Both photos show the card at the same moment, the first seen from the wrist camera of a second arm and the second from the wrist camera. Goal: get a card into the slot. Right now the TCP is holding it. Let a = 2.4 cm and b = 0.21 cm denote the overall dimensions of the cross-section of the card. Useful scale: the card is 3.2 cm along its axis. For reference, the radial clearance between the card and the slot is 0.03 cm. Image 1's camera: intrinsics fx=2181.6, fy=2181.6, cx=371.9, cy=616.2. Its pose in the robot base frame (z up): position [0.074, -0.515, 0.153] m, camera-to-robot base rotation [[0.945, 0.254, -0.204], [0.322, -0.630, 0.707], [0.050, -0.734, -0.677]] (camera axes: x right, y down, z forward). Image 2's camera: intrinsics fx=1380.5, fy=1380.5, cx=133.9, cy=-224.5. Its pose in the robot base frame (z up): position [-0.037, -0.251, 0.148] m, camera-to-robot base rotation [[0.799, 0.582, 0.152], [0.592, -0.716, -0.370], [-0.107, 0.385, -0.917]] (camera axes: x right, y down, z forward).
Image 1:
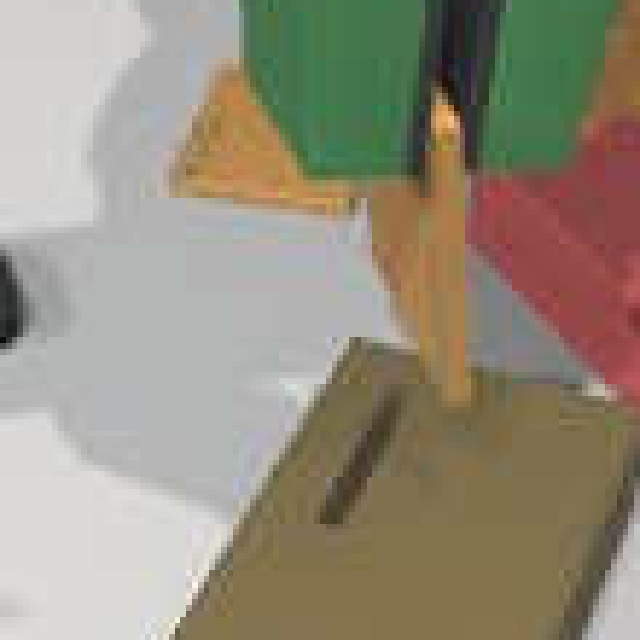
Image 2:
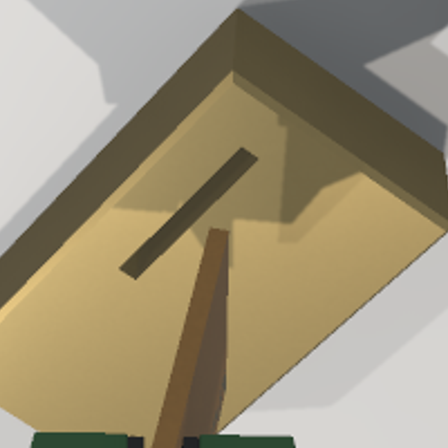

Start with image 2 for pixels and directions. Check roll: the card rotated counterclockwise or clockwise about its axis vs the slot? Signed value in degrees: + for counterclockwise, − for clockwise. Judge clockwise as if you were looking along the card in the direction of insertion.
37

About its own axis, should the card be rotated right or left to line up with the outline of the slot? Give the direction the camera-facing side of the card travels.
Right

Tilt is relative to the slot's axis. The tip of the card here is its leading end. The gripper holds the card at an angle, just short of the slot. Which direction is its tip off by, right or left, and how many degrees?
Right, 7 degrees

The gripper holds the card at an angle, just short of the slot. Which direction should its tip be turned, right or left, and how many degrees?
Left, 7 degrees

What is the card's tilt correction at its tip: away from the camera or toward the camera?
The tip needs 4° away from the camera.

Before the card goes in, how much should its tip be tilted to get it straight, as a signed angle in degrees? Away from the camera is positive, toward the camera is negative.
+4°
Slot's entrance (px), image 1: (367, 452)
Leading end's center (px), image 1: (419, 328)
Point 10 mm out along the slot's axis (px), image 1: (372, 373)
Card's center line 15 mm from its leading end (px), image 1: (412, 205)
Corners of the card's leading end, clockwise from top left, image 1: (371, 258), (390, 253), (470, 403), (449, 409)
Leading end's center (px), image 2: (218, 309)
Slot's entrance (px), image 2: (187, 215)
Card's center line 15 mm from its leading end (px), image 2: (191, 423)
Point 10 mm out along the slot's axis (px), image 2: (180, 274)
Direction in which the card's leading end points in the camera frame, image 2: [0.24, -0.44, 0.87]
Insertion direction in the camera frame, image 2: [0.11, -0.39, 0.92]
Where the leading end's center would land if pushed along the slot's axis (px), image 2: (224, 218)
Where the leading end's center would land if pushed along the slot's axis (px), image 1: (409, 446)
